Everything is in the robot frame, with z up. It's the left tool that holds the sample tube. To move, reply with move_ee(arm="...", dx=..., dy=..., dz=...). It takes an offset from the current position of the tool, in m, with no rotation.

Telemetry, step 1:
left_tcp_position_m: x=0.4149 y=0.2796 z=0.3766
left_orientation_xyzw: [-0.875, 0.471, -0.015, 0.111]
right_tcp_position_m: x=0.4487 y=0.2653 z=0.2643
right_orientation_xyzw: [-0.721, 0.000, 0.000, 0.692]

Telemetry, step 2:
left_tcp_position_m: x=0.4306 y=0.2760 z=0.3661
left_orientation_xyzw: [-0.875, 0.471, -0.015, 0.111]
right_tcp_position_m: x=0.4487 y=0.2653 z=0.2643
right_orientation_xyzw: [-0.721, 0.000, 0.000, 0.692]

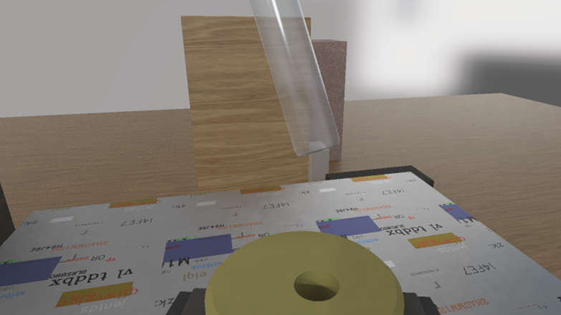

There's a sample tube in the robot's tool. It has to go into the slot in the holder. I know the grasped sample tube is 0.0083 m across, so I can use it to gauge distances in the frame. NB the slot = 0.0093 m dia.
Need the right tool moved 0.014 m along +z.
move_ee(arm="right", dx=0.0000, dy=0.0000, dz=0.0140)
